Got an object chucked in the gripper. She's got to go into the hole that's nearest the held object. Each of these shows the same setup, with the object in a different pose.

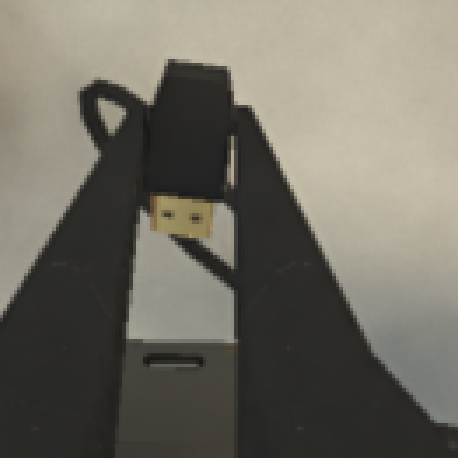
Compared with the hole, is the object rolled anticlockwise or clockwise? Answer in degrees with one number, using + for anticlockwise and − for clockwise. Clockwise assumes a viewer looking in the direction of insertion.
-5.5
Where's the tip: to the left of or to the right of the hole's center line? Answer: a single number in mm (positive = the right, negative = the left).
0.8
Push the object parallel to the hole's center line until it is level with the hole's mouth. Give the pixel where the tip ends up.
(179, 341)

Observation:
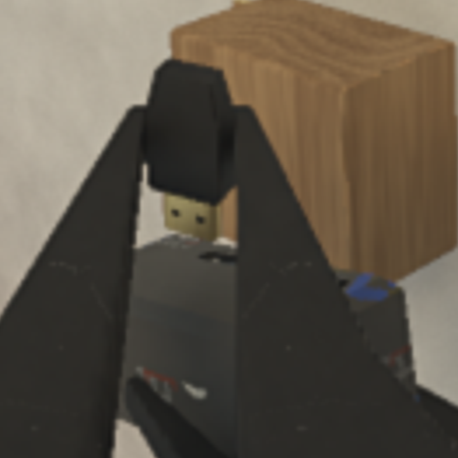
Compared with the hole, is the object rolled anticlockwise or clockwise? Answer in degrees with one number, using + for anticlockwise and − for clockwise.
22.8
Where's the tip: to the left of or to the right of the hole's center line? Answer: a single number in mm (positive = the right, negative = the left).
-3.3
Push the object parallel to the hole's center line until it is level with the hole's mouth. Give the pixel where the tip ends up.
(198, 267)
